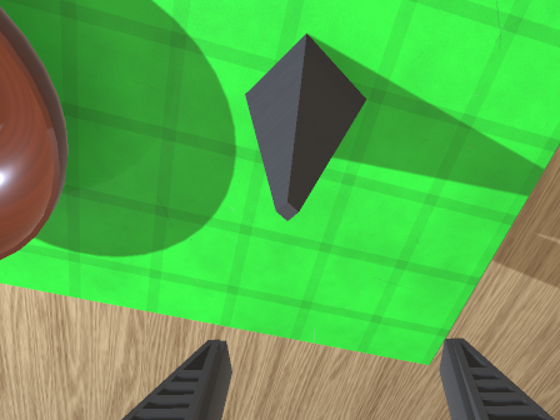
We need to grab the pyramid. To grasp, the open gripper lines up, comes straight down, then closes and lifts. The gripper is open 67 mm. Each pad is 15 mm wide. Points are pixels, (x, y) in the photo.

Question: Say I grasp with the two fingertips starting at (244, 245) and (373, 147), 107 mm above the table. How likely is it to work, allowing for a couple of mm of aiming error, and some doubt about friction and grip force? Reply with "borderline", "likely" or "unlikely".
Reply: likely
